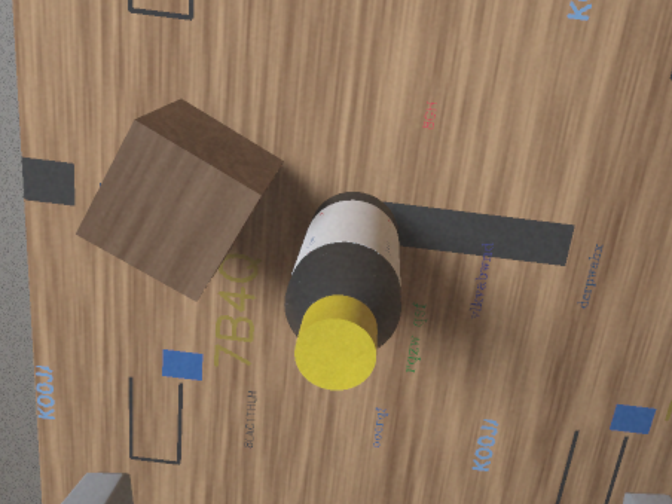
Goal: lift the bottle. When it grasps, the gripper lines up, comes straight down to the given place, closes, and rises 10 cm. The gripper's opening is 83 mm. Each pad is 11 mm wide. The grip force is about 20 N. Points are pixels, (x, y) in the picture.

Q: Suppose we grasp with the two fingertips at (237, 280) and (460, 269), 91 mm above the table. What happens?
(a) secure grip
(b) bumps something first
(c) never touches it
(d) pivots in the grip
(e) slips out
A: e
